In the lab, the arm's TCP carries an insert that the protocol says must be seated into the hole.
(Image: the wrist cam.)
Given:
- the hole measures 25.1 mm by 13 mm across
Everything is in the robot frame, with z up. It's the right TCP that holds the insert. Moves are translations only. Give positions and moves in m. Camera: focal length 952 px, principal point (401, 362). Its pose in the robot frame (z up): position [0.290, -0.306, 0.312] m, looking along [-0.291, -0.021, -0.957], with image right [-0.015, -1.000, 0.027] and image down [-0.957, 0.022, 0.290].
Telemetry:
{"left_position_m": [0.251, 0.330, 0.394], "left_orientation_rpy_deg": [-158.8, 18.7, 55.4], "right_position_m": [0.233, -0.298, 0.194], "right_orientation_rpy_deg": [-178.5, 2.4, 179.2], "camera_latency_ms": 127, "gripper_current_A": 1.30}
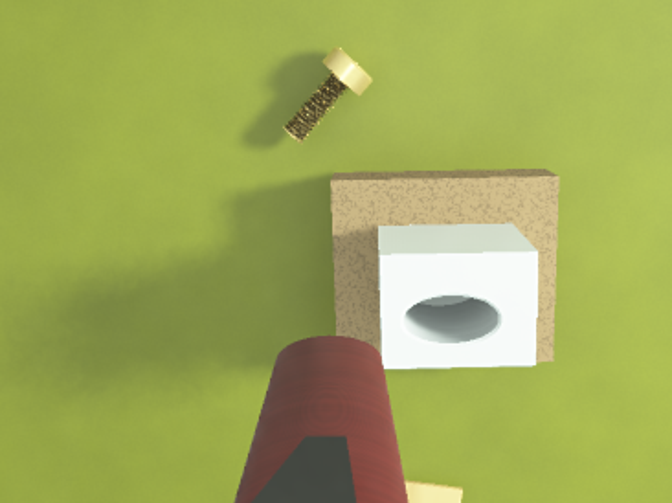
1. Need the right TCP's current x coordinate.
0.233 m
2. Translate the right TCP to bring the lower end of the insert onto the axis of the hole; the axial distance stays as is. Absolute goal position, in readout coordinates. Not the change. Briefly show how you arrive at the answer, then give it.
Now at [0.233, -0.298, 0.194]
Move by [0.002, -0.030, 0.000]
x: 0.233 + 0.002 = 0.235
y: -0.298 - 0.030 = -0.328
z: 0.194 + 0.000 = 0.194
Answer: [0.235, -0.328, 0.194]
